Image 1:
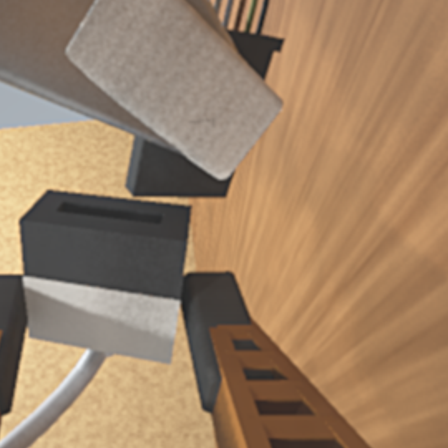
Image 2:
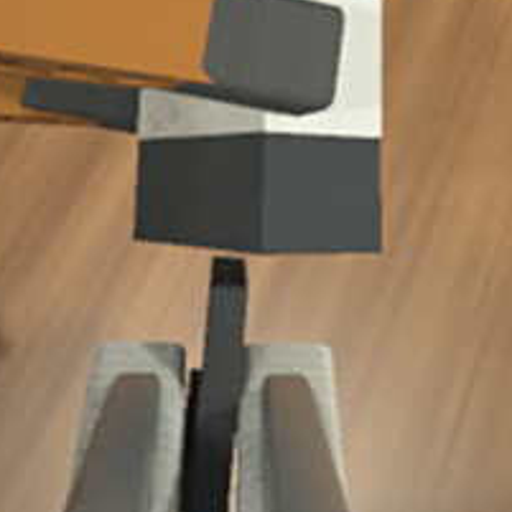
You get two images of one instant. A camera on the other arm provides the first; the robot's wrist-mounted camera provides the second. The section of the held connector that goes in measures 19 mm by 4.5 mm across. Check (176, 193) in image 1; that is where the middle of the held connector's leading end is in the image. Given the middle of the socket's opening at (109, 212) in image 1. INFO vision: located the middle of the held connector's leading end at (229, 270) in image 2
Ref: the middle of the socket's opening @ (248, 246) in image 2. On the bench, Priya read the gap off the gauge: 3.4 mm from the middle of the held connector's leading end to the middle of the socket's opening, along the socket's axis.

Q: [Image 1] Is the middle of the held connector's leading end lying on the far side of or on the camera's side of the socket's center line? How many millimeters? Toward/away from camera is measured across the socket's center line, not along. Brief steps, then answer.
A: Image 1: leading end at (176, 193), socket at (109, 212)
Image 2: leading end at (229, 270), socket at (248, 246)
Let g be the gap along the axis, d the offset away from image 1's camera, and s the offset to the right in image 1
s ≈ 11.8 mm
In image 1 it looks 3.9 mm out along the axis: 0.9 g + 0.43 d - 0.04 s = 3.9
In image 2 it looks -2.3 mm across the axis (right is positive): 0.91 d - 0.42 s = -2.3
Solving: g = 3.5 mm, d = 2.9 mm
So: 2.9 mm to the far side
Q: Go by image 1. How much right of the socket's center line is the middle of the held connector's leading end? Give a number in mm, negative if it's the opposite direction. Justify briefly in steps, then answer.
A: Leading end at (176, 193), socket at (109, 212)
Gap along the axis ≈ 3.4 mm
Pushed straight in, it lands at (174, 210)
Its miss has a component of 64.4 px right
Scale that way ≈ 5.44 px/mm
Offset = 64.4 / 5.44 = 11.8 mm
So: +11.8
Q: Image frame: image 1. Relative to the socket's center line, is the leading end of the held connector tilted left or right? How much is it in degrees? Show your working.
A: Leading end at (176, 193)
10 mm back along its center line: (189, 139)
If it were straight, that would be at (182, 138)
The difference has a component of 7.4 px right
At about 5.95 px/mm, that's 7.4 / 5.95 = 1.2 mm
Its rear end leans asin(1.2 / 10) = 7° that way, so its leading end points left
So: 7° left
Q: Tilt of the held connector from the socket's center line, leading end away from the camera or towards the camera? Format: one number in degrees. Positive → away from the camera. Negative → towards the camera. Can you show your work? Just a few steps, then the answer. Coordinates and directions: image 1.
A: If it were straight, the held connector would be seen about 68° from end-on
It's seen about 68° from end-on
Its rear end leans 68 - 68 = 0°
So: 0
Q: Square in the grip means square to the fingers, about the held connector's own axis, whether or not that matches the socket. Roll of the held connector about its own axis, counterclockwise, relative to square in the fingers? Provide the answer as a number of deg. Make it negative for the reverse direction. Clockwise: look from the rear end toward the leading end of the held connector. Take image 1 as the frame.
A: 0
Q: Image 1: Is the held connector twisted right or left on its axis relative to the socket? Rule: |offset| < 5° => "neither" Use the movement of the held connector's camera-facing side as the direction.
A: right
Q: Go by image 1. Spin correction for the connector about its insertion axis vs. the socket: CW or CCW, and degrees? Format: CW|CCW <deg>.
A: CW 30
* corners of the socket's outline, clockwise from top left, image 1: (63, 201), (163, 213), (160, 224), (55, 211)
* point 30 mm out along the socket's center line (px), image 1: (115, 27)
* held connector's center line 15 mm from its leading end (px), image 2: (217, 400)
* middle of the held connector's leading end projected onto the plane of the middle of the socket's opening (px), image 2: (230, 240)
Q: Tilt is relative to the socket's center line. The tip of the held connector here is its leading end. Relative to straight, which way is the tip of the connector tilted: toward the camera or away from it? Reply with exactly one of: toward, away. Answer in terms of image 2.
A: toward
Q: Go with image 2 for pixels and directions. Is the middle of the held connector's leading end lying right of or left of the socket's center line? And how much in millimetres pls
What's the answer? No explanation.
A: 2.2 mm left
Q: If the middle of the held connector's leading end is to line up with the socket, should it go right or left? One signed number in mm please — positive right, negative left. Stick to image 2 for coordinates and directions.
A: +2.2
